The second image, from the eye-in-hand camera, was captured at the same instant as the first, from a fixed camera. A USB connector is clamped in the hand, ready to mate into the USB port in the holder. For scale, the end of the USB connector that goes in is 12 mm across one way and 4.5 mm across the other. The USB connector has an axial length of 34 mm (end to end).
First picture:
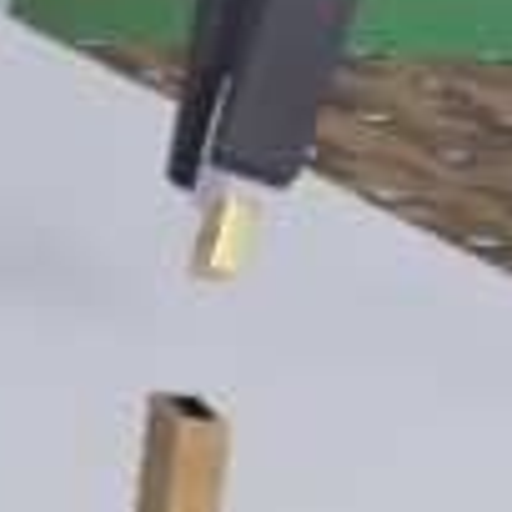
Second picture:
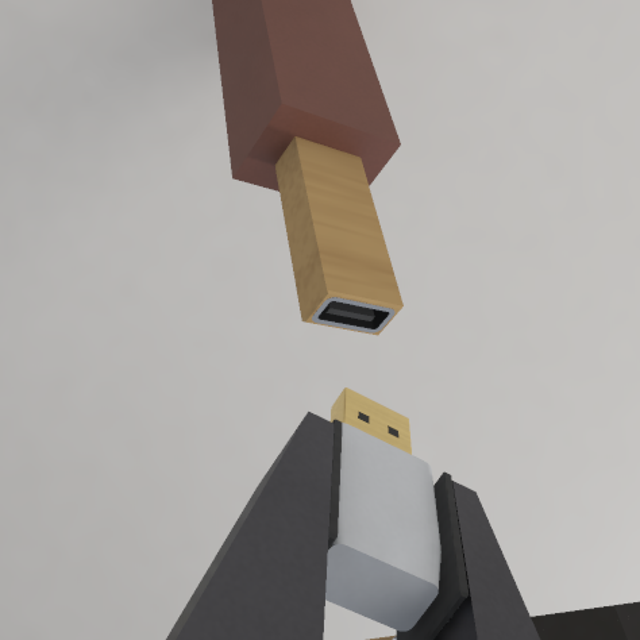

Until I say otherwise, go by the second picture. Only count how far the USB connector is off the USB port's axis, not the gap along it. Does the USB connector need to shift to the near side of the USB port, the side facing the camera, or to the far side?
far
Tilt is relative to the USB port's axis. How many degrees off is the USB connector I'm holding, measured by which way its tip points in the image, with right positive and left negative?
7°
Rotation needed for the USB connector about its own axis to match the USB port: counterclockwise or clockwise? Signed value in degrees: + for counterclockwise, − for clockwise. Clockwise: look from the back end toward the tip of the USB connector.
2
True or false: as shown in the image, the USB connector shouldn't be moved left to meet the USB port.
True
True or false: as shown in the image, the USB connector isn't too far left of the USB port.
False
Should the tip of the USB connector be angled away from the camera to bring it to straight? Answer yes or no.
no
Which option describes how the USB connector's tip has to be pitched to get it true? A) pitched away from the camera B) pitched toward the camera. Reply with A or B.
B
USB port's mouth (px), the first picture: (189, 407)
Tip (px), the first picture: (211, 275)
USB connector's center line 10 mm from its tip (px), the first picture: (225, 216)
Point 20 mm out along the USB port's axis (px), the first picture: (204, 286)
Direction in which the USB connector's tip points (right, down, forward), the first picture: [-0.26, 0.88, -0.39]
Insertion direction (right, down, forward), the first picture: [-0.12, 0.99, 0.04]
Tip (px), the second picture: (370, 412)
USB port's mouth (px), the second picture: (354, 315)
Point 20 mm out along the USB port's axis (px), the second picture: (377, 414)
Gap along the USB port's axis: 21.1 mm
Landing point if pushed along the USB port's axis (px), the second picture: (346, 306)
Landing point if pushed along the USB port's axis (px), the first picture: (195, 402)
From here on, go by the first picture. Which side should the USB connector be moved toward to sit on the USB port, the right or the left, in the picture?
left
